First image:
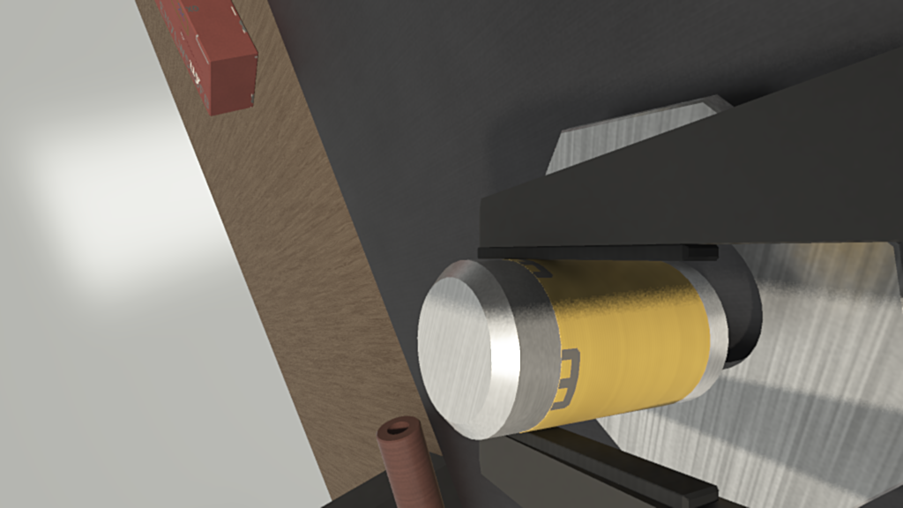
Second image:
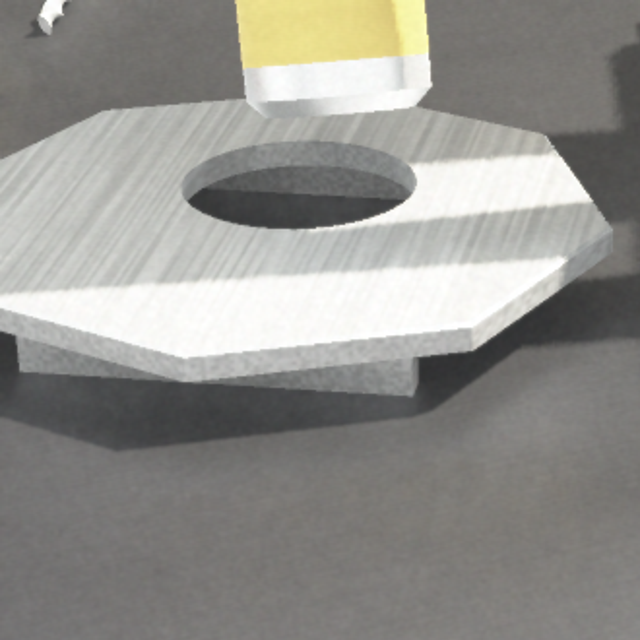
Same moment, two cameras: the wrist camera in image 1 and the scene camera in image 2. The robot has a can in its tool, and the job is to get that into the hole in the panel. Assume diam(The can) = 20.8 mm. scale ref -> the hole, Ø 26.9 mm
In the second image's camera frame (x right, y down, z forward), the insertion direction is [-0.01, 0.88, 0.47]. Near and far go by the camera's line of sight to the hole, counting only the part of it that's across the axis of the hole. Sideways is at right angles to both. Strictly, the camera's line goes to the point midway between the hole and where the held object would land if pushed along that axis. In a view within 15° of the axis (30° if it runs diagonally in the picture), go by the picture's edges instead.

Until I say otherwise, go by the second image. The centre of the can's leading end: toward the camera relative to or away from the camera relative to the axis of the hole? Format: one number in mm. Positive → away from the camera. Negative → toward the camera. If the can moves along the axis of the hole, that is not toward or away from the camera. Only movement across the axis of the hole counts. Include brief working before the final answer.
The second image: leading end at [340, 112], hole at [299, 183]
The first image: leading end at [673, 328], hole at [682, 293]
Let g be the gap along the axis, d the offset away from the second image's camera, and s the offset to the right in the second image
s ≈ 5.0 mm
In the second image it looks 7.8 mm out along the axis: 0.93 g + 0.37 d = 7.8
In the first image it looks 3.8 mm across the axis (down is positive): -0.79 d + 0.61 s = 3.8
Solving: g = 8.8 mm, d = -0.9 mm
=> -0.9
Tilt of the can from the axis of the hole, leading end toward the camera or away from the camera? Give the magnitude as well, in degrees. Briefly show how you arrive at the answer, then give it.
If it were straight, the can would be seen about 70° from end-on
It's seen about 88° from end-on
Its back end leans 88 - 70 = 18° away from the camera, so its leading end points toward the camera
=> 18° toward
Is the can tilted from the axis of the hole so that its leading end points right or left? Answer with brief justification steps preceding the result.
Leading end at [340, 112]
10 mm back along its center line: [332, 22]
If it were straight, that would be at [337, 26]
The difference has a component of 5.0 px left
At about 9.03 px/mm, that's 5.0 / 9.03 = 0.6 mm
Its back end leans asin(0.6 / 10) = 3° that way, so its leading end points right
=> right
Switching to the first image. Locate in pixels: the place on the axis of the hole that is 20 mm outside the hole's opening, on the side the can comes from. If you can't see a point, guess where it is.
[594, 342]
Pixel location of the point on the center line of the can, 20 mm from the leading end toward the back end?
[570, 338]
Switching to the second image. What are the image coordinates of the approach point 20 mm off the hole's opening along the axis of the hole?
[291, 15]
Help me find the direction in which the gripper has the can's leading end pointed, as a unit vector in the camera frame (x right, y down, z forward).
[0.08, 0.98, 0.16]
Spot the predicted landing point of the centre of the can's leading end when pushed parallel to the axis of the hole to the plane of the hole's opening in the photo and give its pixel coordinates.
[343, 185]
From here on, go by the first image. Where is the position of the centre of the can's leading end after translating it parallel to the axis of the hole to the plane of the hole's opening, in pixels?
[710, 306]
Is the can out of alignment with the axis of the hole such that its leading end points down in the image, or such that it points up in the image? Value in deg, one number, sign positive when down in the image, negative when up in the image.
17
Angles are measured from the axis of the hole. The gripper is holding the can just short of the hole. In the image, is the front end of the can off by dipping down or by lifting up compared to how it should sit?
down
